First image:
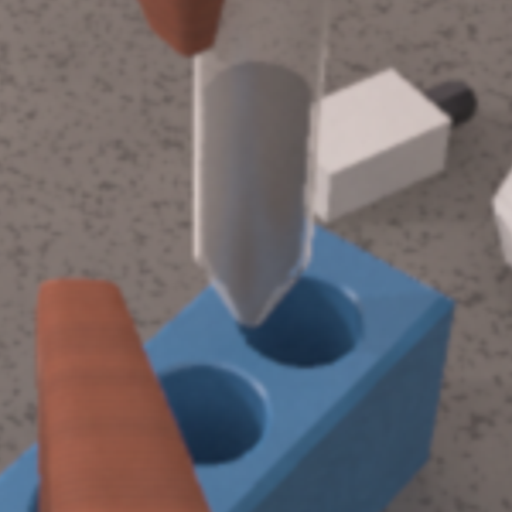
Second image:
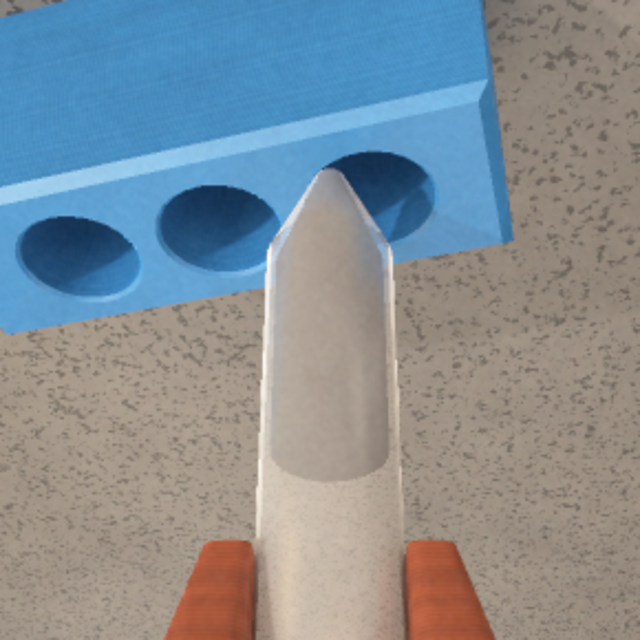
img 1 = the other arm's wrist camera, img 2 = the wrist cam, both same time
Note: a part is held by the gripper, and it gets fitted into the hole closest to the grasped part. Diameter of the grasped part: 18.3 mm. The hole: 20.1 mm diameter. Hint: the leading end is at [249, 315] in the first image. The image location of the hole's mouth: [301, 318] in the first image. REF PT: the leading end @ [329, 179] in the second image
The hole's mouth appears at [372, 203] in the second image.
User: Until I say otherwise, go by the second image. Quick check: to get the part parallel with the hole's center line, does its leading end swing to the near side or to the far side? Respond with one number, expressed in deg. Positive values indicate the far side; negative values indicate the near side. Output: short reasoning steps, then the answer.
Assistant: Leading end at [329, 179]
50 mm back along its center line: [329, 457]
If it were straight, that would be at [329, 457]
The difference has a component of 0.0 px to the near side
At about 3.97 px/mm, that's 0.0 / 3.97 = 0.0 mm
Its tail end leans asin(0.0 / 50) = 0° that way
=> 0
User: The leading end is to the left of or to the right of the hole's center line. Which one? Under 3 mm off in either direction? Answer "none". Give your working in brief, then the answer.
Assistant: Leading end at [329, 179], hole at [372, 203]
Gap along the axis ≈ 0.1 mm
Pushed straight in, it lands at [329, 179]
Its miss has a component of 41.9 px left
Scale that way ≈ 6.38 px/mm
Offset = 41.9 / 6.38 = 6.6 mm
=> Left
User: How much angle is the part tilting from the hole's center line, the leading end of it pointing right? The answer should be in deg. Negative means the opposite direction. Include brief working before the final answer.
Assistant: Leading end at [329, 179]
50 mm back along its center line: [329, 457]
If it were straight, that would be at [329, 457]
The difference has a component of 0.0 px left
At about 7.72 px/mm, that's 0.0 / 7.72 = 0.0 mm
Its tail end leans asin(0.0 / 50) = 0° that way
=> 0
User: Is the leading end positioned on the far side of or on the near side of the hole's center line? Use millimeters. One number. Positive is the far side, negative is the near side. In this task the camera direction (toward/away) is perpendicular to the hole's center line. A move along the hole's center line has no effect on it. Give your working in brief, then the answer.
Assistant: The second image: leading end at [329, 179], hole at [372, 203]
The first image: leading end at [249, 315], hole at [301, 318]
Let g be the gap along the axis, d the offset away from the second image's camera, and s the offset to the right in the second image
s ≈ -6.6 mm
In the second image it looks -3.8 mm out along the axis: 0.71 g + 0.71 d + 0.02 s = -3.8
In the first image it looks -0.3 mm out along the axis: 0.65 g - 0.55 d + 0.52 s = -0.3
Solving: g = 0.2 mm, d = -5.4 mm
=> -5.4
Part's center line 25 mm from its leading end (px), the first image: [253, 211]
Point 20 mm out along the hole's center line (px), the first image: [307, 235]
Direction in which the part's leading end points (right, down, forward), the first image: [0.11, 0.71, 0.69]
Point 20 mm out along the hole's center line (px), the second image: [374, 302]
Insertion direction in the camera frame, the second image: [0.00, -0.87, 0.49]
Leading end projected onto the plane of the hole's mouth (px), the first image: [249, 316]
